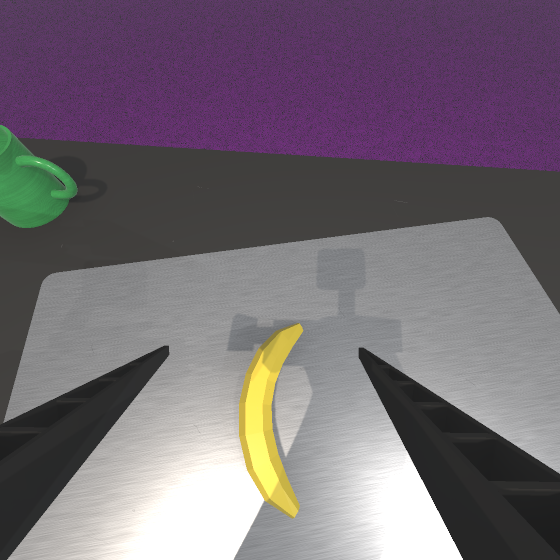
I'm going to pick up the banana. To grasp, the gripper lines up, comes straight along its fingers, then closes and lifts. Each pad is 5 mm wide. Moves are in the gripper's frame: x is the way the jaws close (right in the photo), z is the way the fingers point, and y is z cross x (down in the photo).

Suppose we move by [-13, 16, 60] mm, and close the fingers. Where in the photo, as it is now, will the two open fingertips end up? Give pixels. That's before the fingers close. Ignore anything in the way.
[186, 337] and [318, 338]

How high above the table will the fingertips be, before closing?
44 mm

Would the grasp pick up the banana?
No.

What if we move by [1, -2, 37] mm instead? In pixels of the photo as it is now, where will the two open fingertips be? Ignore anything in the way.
[193, 325] and [344, 326]

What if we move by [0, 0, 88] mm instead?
[212, 307] and [329, 308]
